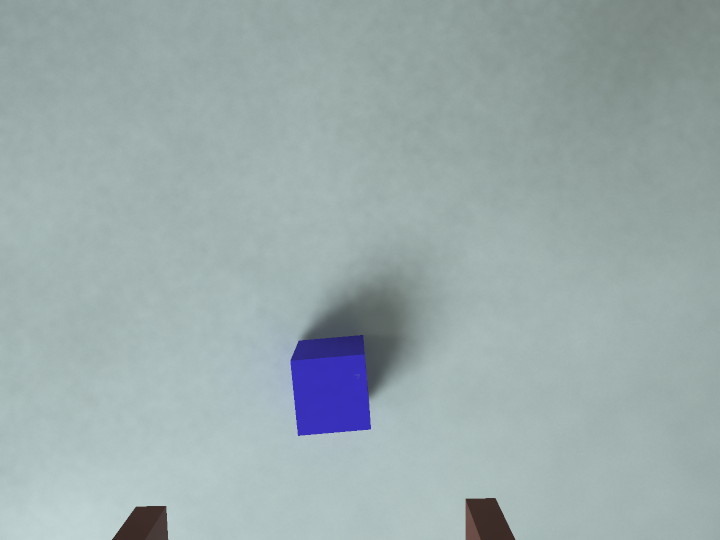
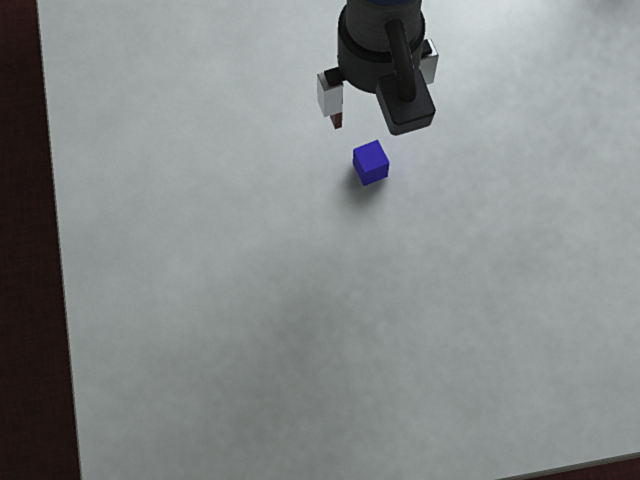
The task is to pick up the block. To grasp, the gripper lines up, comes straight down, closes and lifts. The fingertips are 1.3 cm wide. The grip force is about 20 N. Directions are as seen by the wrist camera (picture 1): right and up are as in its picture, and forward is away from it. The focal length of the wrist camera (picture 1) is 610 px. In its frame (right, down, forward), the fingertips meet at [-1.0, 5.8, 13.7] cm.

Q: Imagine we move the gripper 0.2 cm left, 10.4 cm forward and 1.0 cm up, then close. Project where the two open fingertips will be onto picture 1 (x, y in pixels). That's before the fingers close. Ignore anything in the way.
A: [246, 391] and [413, 388]

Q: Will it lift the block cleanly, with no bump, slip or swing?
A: Yes

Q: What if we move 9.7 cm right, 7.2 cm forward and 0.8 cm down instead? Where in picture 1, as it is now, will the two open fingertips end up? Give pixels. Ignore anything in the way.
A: [520, 465] and [712, 460]

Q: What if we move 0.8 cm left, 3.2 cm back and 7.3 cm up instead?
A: [63, 186] and [447, 178]
